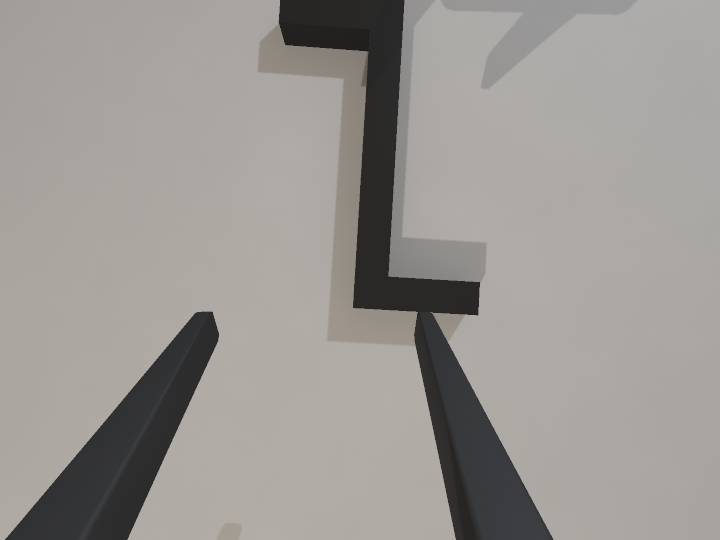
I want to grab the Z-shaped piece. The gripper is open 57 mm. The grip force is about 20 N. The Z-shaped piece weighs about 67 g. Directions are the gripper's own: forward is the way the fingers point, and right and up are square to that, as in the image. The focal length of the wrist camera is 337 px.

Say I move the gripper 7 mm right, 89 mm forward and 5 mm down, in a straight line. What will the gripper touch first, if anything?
Nothing
